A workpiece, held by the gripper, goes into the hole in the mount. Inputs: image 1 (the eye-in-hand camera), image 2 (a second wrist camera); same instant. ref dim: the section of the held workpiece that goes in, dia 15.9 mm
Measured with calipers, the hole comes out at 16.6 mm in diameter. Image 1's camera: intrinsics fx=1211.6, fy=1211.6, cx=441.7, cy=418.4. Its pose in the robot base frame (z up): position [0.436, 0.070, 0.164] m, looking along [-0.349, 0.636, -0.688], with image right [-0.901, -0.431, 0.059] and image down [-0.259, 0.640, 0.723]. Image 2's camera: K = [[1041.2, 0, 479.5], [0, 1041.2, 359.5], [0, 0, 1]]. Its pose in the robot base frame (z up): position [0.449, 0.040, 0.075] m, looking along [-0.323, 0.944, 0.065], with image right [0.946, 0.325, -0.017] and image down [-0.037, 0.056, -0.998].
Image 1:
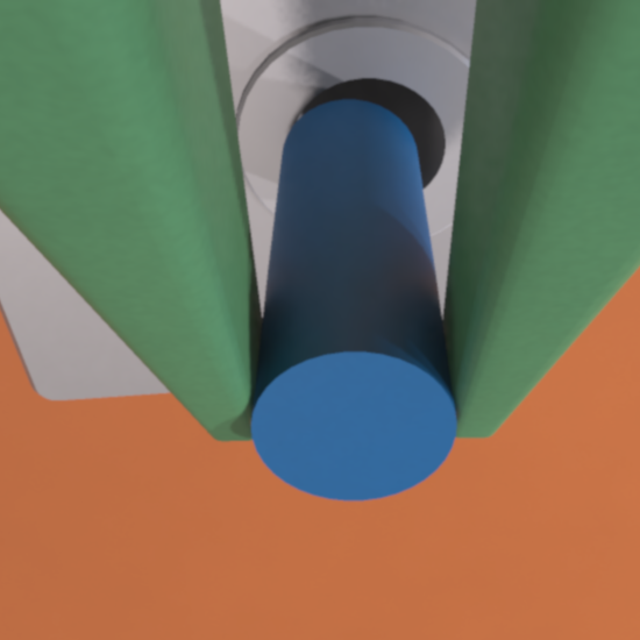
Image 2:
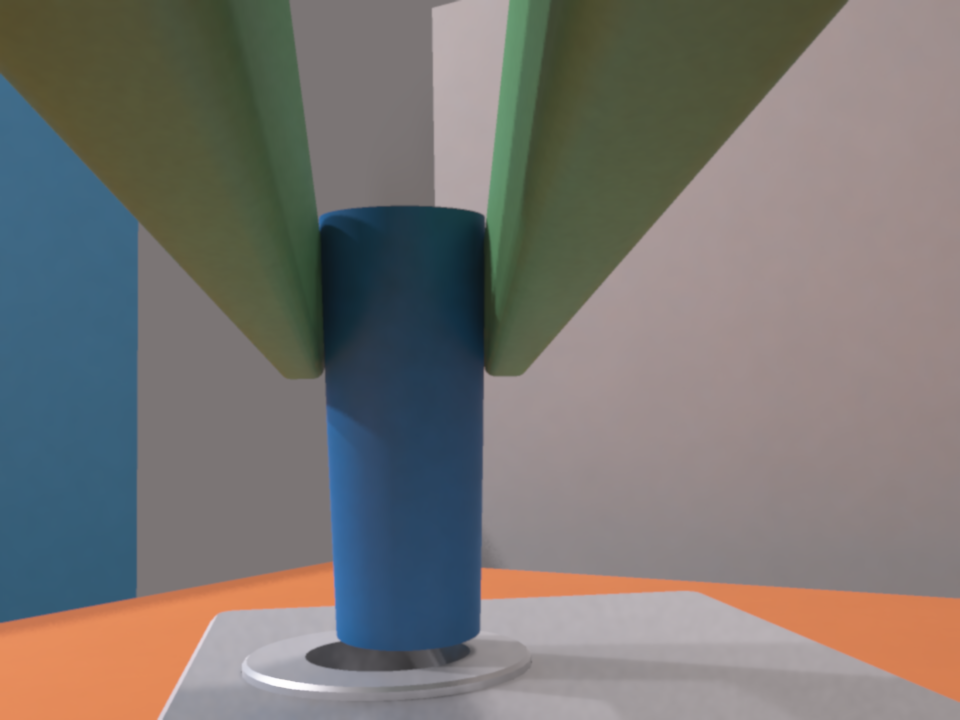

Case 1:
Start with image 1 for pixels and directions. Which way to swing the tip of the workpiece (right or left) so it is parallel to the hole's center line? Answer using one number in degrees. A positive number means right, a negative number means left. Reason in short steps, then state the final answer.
Tip at (350, 161)
30 mm back along its center line: (353, 337)
If it were straight, that would be at (352, 353)
The difference has a component of 1.2 px right
At about 11.17 px/mm, that's 1.2 / 11.17 = 0.1 mm
Its tail end leans asin(0.1 / 30) = 0° that way
Final answer: 0
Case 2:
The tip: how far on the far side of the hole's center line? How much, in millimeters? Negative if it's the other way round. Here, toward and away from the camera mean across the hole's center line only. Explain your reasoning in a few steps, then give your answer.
Image 1: tip at (350, 161), hole at (369, 146)
Image 2: tip at (408, 631), hole at (388, 652)
Let g be the gap along the axis, d the offset away from image 1's camera, and s the offset to the right in image 1
s ≈ -2.1 mm
In image 1 it looks 1.5 mm out along the axis: 0.55 g + 0.83 d + 0.01 s = 1.5
In image 2 it looks 2.0 mm out along the axis: 0.98 g + 0.21 d = 2.0
Solving: g = 1.9 mm, d = 0.6 mm
Final answer: 0.6
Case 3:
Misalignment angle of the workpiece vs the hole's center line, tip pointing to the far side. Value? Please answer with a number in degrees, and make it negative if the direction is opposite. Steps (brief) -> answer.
If it were straight, the workpiece would be seen about 34° from end-on
It's seen about 31° from end-on
Its tail end leans 34 - 31 = 3° to the near side, so its tip points to the far side
Final answer: 3
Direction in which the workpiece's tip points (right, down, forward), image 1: [-0.06, -0.68, 0.73]
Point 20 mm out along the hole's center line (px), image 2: (386, 453)
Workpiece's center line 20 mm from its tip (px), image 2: (405, 434)
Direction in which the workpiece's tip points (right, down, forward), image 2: [0.02, 1.00, -0.01]
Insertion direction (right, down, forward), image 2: [0.02, 1.00, -0.06]
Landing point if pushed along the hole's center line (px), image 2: (409, 650)
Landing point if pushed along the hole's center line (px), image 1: (350, 151)
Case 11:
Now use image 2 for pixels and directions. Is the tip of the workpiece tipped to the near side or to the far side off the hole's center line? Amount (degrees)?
3 degrees to the far side
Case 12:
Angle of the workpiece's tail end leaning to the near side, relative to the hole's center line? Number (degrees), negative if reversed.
3
